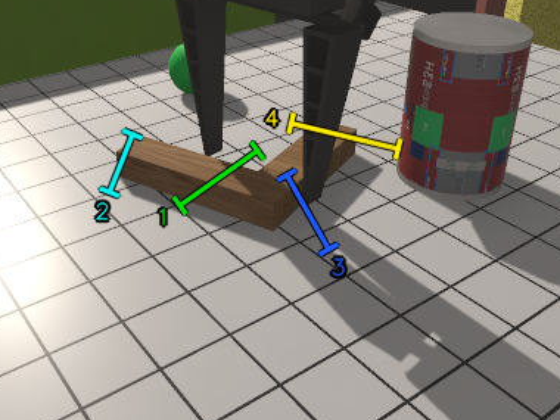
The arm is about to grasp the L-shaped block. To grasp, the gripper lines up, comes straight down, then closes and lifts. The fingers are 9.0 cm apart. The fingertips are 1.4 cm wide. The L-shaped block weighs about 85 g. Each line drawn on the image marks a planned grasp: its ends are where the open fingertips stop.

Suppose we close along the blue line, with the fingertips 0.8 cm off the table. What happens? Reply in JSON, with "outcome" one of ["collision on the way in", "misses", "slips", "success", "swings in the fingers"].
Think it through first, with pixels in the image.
Open fingertips: (286, 175) and (328, 249)
Way in: a finger hits the L-shaped block at (295, 155).
Answer: {"outcome": "collision on the way in"}
